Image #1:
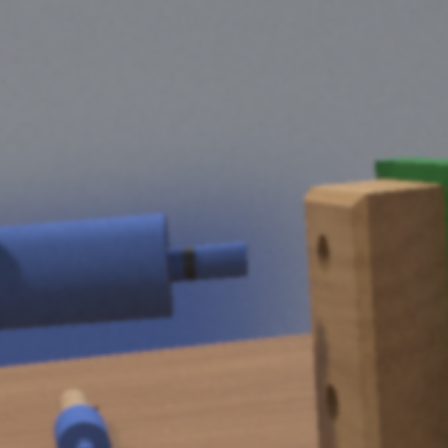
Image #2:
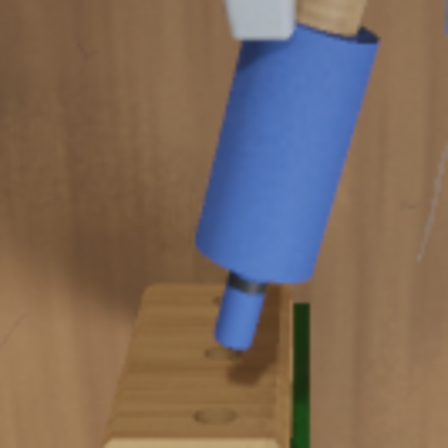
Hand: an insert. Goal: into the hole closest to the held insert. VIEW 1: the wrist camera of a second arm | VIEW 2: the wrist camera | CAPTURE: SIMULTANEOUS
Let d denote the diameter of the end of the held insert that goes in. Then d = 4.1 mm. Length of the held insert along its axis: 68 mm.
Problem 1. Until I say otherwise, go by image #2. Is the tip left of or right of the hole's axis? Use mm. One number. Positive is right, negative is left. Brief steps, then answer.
Tip at [231, 340], hole at [215, 416]
Gap along the axis ≈ 8.5 mm
Pushed straight in, it lands at [234, 416]
Its miss has a component of 19.1 px right
Scale that way ≈ 9.3 px/mm
Offset = 19.1 / 9.3 = 2.1 mm
Answer: 2.1
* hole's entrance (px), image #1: [323, 253]
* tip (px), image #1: [247, 259]
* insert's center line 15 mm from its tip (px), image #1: [119, 269]
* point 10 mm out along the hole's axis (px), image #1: [239, 262]
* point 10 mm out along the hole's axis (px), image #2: [211, 326]
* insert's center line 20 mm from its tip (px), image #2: [282, 149]
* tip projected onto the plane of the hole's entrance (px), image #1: [318, 251]
